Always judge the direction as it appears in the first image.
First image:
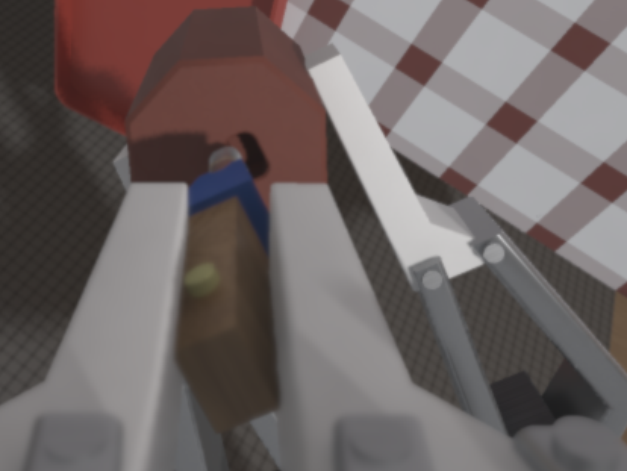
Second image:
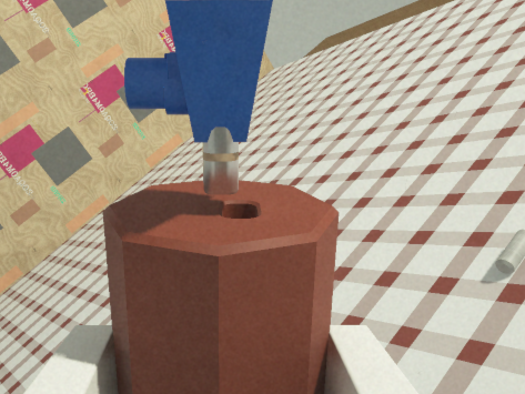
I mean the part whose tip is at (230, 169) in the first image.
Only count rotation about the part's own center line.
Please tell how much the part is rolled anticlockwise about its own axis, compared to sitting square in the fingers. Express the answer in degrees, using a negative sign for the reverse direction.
26
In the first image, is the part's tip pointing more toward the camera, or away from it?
away
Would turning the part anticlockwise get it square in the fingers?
no
